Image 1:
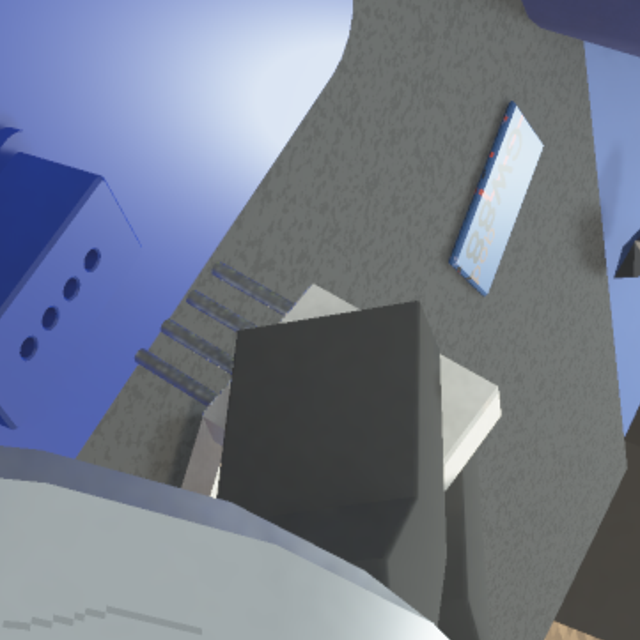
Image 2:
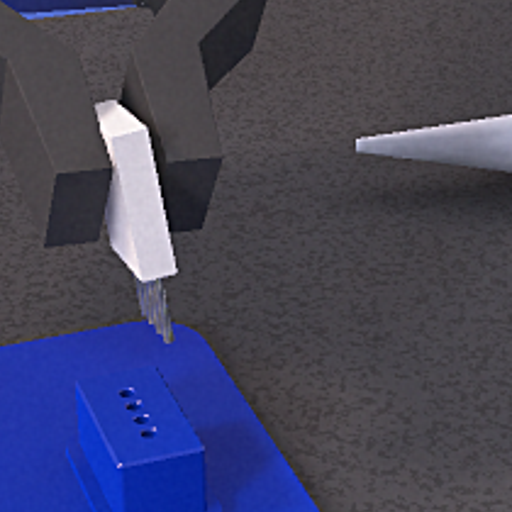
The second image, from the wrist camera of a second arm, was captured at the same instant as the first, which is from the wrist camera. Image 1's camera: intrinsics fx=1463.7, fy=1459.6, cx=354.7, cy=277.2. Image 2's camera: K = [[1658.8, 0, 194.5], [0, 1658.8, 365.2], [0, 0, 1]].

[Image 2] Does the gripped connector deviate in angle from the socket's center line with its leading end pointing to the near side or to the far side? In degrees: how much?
6.6° to the near side
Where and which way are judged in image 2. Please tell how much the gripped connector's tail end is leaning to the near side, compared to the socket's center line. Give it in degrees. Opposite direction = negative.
-6.6
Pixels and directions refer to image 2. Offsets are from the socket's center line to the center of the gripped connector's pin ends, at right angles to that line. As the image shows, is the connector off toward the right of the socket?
Yes
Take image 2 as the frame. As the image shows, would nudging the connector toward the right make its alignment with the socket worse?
Yes
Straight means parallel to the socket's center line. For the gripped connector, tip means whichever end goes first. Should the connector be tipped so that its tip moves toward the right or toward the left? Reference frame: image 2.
Its tip should move toward the left.
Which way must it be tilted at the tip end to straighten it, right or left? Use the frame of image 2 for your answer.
left
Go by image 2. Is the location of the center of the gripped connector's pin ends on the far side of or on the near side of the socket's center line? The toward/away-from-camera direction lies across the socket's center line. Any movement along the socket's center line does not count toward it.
near side
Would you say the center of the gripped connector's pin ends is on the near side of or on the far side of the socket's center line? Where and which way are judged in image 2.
near side
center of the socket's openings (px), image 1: [61, 303]
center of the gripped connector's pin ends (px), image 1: [178, 311]
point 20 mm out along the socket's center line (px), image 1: [241, 366]
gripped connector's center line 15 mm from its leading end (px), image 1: [315, 392]
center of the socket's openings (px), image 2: [137, 412]
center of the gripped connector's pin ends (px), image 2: [157, 326]
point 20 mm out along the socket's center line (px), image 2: [130, 280]
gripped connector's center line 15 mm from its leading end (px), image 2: [134, 218]
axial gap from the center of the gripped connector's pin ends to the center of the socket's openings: 13.4 mm
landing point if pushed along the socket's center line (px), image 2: [162, 414]
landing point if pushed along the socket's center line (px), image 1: [59, 270]
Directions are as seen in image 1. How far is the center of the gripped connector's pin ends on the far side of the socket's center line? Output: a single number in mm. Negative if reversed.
-1.9
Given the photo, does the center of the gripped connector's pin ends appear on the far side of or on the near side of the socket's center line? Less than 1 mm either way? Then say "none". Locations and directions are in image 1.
near side
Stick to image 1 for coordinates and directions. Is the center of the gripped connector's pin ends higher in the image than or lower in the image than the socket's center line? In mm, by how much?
2.8 mm higher
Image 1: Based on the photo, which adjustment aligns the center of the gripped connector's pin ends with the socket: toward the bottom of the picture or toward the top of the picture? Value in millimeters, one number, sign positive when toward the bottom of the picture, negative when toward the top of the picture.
2.8
